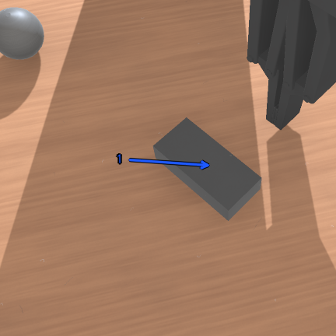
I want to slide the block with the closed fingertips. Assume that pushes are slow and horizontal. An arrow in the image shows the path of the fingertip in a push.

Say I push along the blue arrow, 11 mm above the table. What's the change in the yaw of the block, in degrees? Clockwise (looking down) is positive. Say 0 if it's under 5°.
22
